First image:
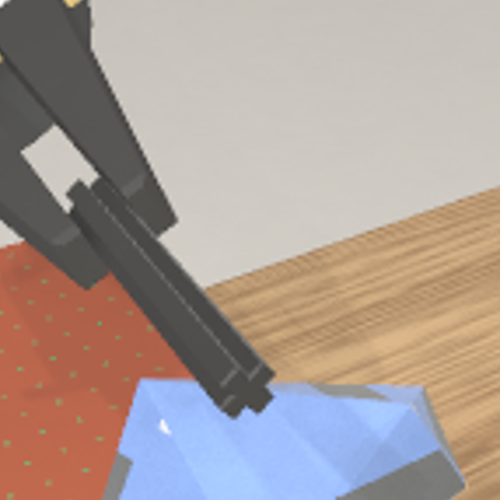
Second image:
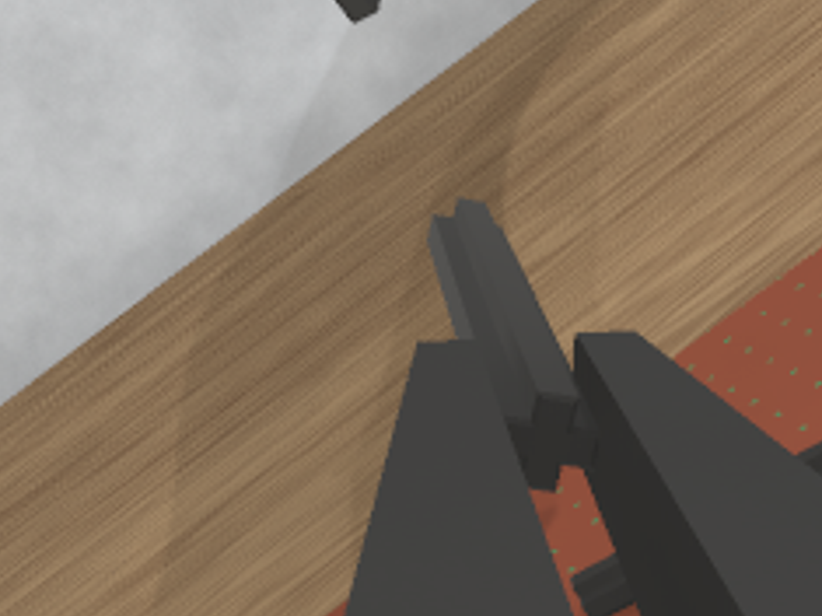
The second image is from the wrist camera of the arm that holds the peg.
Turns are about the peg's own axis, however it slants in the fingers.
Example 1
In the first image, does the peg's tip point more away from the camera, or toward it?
toward

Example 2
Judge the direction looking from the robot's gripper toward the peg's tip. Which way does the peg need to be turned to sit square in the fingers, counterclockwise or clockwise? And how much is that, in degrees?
14° counterclockwise
